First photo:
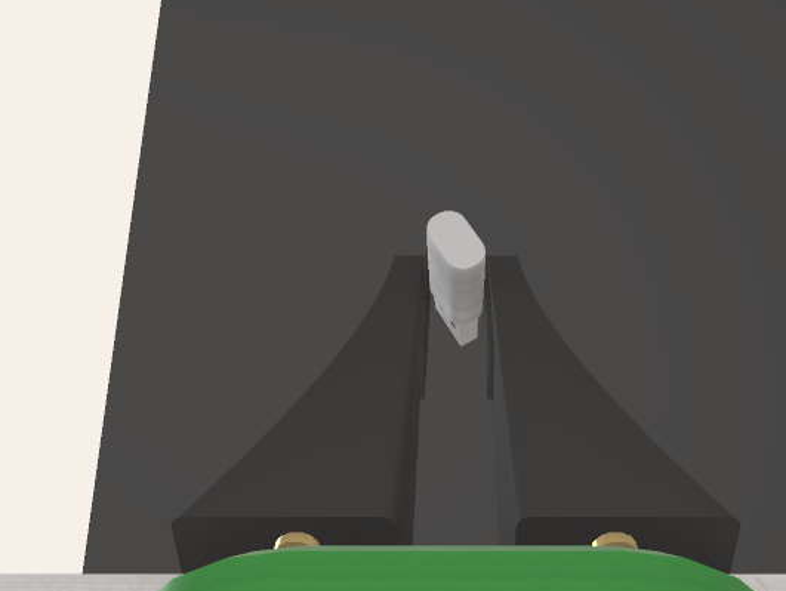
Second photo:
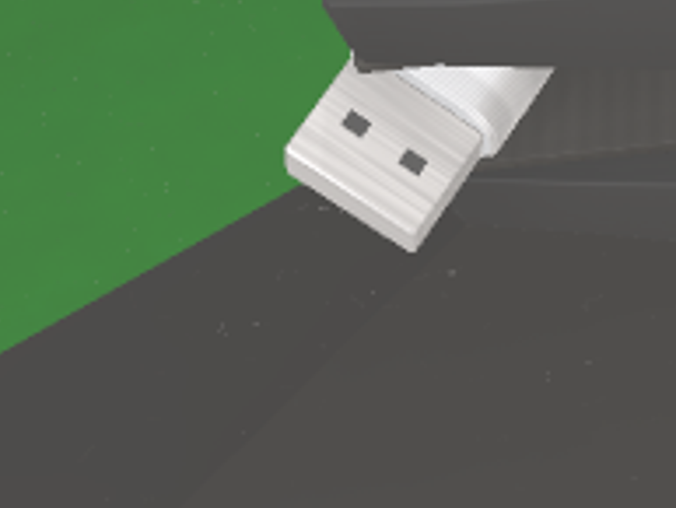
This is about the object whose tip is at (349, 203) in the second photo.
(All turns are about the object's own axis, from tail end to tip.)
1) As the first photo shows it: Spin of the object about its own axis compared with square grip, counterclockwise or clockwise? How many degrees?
31 deg counterclockwise
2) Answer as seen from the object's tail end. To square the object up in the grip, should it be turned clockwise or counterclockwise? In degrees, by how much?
31 deg clockwise
